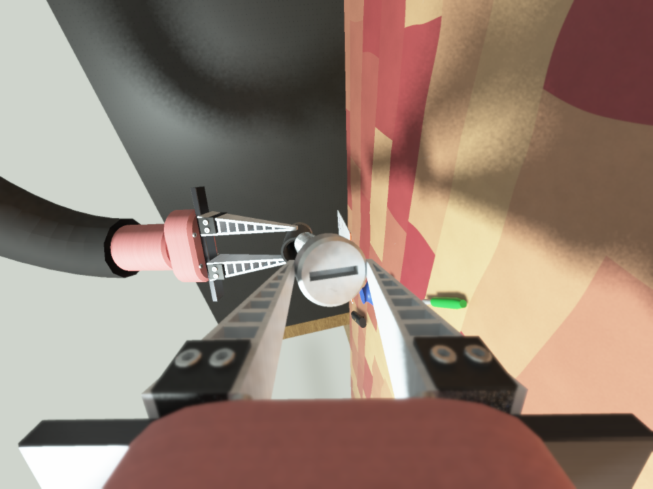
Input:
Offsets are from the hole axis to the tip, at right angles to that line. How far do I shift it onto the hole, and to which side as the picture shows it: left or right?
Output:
7 mm to the left
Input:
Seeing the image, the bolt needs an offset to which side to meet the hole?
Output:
The left
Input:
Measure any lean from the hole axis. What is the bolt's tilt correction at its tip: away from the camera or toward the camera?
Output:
The tip needs 8° toward the camera.
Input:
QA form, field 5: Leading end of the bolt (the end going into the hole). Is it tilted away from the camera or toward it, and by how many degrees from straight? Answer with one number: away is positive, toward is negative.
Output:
8°
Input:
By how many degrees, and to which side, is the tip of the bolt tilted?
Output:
10° to the left
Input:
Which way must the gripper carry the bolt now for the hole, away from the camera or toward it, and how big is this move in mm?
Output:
Away from the camera, 18 mm.
